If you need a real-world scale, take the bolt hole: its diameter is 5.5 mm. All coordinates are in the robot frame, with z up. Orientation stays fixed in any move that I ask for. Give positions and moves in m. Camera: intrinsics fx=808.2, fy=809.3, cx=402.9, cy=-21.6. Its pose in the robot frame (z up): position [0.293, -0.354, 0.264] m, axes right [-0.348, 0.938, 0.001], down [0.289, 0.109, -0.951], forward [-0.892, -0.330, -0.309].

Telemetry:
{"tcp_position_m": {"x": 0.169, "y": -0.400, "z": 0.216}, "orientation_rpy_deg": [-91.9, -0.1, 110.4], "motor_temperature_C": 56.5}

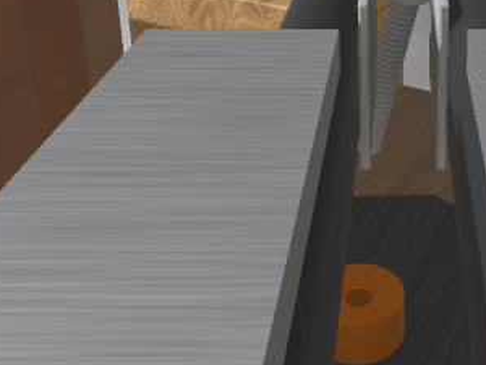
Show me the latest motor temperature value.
56.5 C

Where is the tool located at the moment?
{"x": 0.169, "y": -0.400, "z": 0.216}

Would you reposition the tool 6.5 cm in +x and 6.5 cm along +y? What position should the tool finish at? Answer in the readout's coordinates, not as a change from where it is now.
{"x": 0.234, "y": -0.335, "z": 0.216}
